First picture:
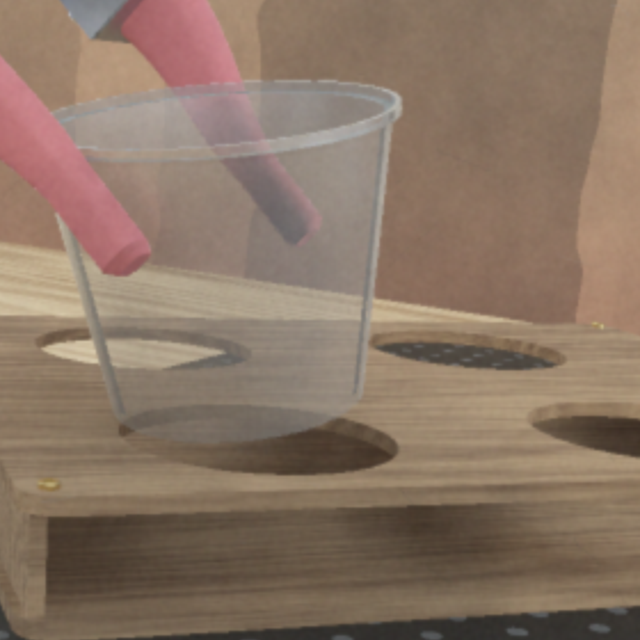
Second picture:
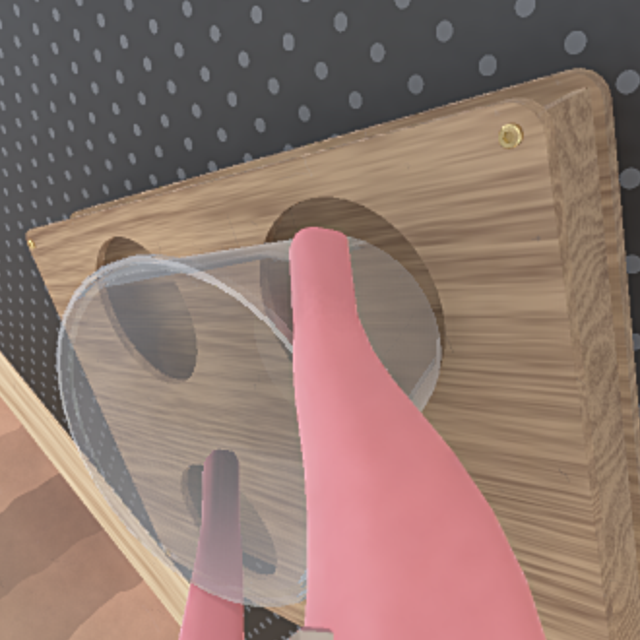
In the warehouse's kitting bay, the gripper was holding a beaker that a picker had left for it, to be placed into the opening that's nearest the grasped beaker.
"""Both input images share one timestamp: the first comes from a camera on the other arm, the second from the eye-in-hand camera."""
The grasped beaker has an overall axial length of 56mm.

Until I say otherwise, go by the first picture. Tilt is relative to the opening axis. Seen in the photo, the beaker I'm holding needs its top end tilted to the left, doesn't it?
No

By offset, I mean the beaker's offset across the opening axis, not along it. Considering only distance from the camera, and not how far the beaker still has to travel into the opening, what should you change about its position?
Move it closer to the camera

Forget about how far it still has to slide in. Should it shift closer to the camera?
Yes

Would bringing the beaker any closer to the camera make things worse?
No

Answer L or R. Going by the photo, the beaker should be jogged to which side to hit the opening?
R

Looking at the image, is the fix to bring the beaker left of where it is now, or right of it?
The fix is to bring it right.

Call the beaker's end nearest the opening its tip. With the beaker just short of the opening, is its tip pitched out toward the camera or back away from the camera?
Back away from the camera
